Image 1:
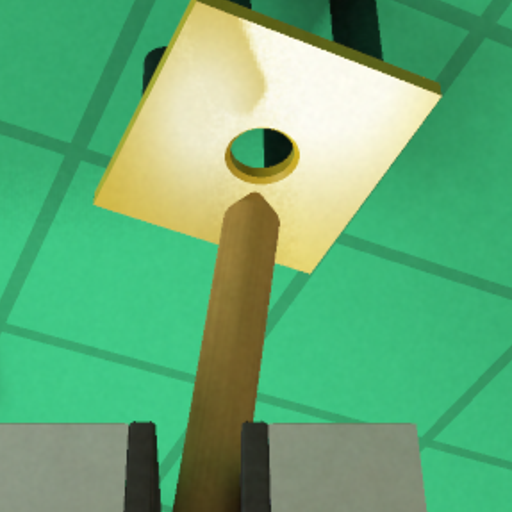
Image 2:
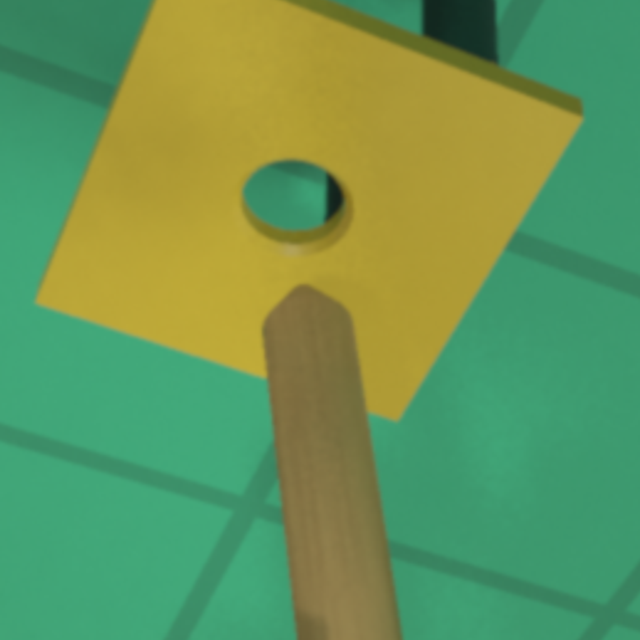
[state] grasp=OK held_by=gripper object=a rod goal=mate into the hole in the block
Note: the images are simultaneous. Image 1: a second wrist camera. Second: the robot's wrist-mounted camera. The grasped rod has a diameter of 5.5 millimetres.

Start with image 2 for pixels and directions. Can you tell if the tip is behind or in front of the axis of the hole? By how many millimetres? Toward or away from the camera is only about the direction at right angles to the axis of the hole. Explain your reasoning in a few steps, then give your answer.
Image 2: tip at (303, 293), hole at (292, 208)
Image 1: tip at (255, 197), hole at (262, 156)
Let g be the gap along the axis, d the offset away from image 2's camera, and s the offset to the right in image 2
s ≈ 0.9 mm
In image 2 it looks 5.1 mm out along the axis: 0.62 g + 0.79 d = 5.1
In image 1 it looks 3.9 mm out along the axis: 0.66 g - 0.74 d - 0.1 s = 3.9
Solving: g = 7.1 mm, d = 0.9 mm
=> behind, 0.9 mm

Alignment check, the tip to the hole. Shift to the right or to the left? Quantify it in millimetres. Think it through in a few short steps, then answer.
Tip at (303, 293), hole at (292, 208)
Gap along the axis ≈ 7.1 mm
Pushed straight in, it lands at (306, 220)
Its miss has a component of 14.8 px to the right
Scale that way ≈ 15.88 px/mm
Offset = 14.8 / 15.88 = 0.9 mm
=> left, 0.9 mm
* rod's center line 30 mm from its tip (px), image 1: (217, 443)
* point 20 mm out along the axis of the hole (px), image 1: (266, 302)
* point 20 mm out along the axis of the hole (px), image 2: (279, 430)
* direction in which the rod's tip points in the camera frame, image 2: [-0.12, -0.76, 0.64]
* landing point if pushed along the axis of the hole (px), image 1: (254, 149)
